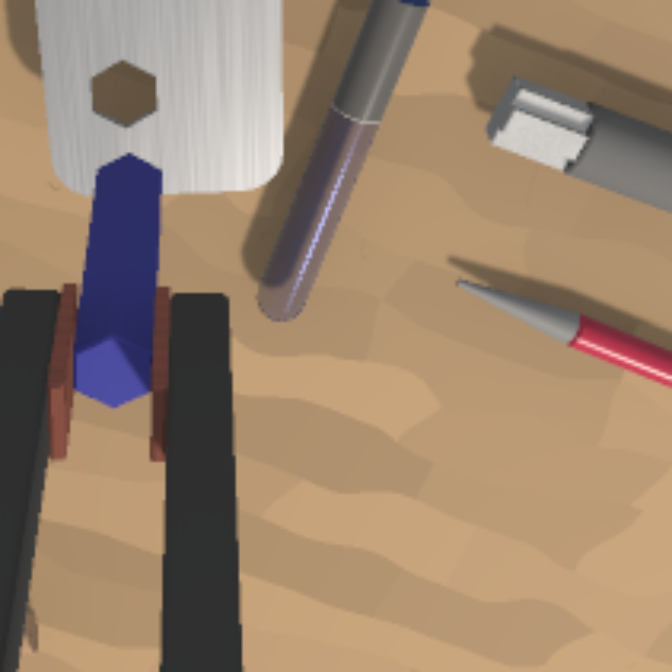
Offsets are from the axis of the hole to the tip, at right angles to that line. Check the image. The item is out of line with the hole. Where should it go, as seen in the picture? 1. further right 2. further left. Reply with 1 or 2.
2
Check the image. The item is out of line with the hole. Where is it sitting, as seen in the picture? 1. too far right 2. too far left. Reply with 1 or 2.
1
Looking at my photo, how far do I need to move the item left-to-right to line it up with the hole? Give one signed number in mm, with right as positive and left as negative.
-2.4 mm
